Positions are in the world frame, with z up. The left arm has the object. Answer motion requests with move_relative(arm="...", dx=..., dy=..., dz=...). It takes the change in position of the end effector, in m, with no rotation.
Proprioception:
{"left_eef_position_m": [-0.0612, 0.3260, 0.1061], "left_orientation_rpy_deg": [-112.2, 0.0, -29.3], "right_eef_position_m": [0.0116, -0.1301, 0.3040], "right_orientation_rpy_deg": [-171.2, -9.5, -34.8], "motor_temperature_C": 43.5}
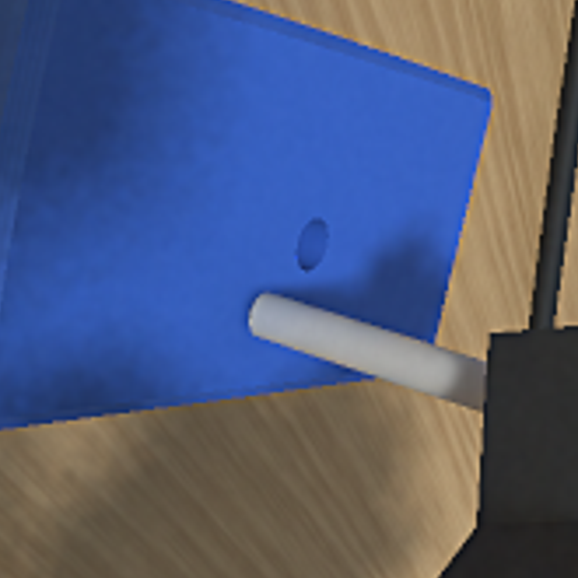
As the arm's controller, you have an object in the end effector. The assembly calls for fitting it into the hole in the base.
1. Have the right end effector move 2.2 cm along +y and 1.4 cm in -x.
move_relative(arm="right", dx=-0.0140, dy=0.0220, dz=0.0000)
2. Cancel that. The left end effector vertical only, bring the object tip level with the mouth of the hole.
move_relative(arm="left", dx=0.0000, dy=0.0000, dz=-0.0011)
